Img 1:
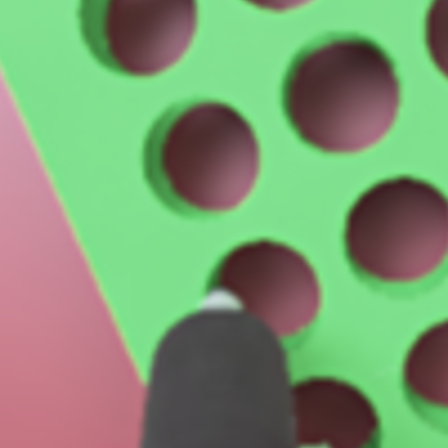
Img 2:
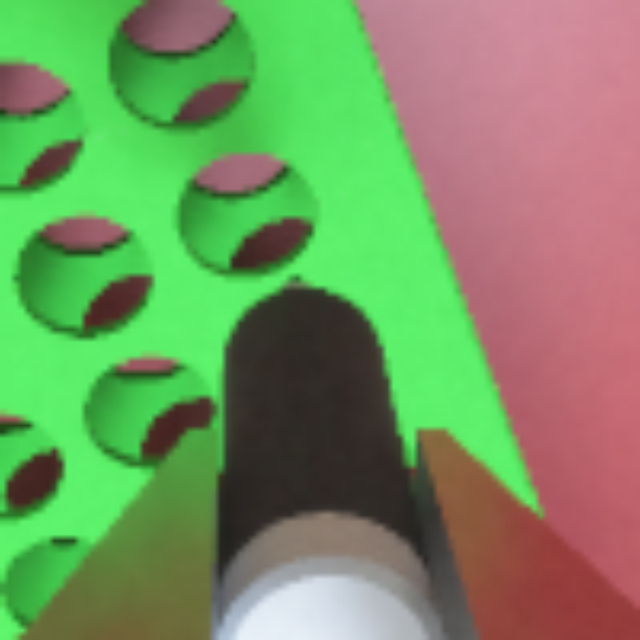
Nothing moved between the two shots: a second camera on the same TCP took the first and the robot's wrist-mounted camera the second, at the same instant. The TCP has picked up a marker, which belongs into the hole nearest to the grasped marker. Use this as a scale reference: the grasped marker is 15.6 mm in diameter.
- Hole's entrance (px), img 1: (263, 298)
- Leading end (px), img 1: (220, 292)
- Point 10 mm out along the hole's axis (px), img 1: (258, 306)
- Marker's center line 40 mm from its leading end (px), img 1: (218, 410)
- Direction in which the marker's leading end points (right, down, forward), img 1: [0.00, -0.42, 0.91]
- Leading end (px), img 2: (296, 282)
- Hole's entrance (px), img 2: (246, 216)
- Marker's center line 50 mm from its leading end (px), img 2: (310, 439)
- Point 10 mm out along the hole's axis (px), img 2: (253, 258)
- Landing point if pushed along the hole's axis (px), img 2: (286, 233)
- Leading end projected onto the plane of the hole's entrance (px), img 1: (228, 283)
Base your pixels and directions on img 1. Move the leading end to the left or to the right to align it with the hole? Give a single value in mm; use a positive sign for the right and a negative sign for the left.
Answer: 4.7
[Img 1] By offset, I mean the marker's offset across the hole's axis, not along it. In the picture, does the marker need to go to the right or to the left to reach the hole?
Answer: It needs to go to the right.
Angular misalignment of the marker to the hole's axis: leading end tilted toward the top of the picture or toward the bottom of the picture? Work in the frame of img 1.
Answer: Up
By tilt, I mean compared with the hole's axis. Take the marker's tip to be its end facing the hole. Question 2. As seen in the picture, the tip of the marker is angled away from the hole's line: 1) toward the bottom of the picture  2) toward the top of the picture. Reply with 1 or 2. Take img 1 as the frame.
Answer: 2
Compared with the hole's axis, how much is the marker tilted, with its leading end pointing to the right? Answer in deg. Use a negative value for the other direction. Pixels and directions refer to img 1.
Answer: -4.9
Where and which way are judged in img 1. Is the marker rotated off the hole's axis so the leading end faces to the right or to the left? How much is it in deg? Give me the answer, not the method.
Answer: Left, 4.9°
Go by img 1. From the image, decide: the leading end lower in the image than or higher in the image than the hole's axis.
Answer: Higher
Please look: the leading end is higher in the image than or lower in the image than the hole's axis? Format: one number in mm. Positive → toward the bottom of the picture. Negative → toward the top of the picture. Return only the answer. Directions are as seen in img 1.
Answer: -1.9
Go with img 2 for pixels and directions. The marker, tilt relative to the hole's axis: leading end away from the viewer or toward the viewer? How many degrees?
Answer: Away, 13.3°
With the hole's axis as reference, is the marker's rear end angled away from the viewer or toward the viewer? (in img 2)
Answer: Toward
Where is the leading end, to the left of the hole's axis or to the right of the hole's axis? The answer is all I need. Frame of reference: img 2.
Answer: Right
